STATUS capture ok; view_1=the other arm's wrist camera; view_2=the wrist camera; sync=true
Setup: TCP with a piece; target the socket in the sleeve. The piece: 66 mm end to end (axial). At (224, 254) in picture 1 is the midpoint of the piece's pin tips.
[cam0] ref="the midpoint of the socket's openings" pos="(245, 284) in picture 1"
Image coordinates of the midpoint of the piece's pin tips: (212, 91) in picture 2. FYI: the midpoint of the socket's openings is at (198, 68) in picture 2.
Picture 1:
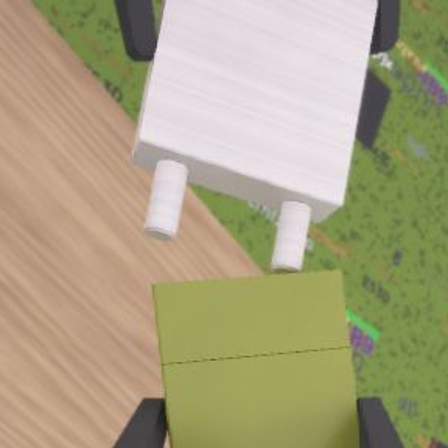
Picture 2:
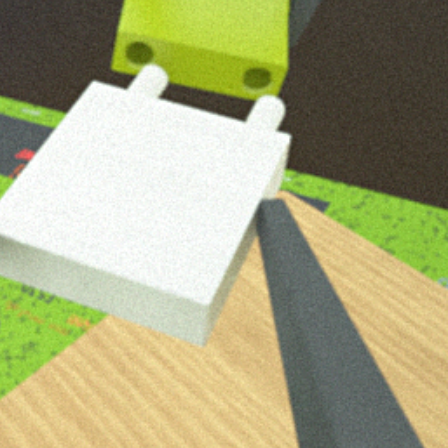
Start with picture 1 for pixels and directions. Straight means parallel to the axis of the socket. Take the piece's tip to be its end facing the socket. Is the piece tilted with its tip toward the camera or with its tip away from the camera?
It's tilted 2.0° with its tip toward the camera.
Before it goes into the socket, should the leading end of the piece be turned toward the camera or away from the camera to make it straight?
away
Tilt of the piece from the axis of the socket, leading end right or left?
left
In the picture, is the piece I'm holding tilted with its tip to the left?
Yes
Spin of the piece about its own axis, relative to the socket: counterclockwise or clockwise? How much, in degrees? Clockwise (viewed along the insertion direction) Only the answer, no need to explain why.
counterclockwise, 10.1 deg
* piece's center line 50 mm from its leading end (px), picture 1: (263, 40)
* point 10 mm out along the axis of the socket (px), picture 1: (240, 239)
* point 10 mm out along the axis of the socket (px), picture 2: (195, 95)
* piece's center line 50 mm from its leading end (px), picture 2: (125, 231)
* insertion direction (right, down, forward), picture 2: [0.12, -0.78, 0.61]
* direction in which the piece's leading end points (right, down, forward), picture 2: [0.40, -0.69, 0.61]
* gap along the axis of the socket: 7 mm
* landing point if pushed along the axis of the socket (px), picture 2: (214, 72)
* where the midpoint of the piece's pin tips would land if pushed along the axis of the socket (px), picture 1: (227, 285)
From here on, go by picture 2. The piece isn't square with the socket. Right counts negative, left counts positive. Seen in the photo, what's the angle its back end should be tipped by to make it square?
-16.8°
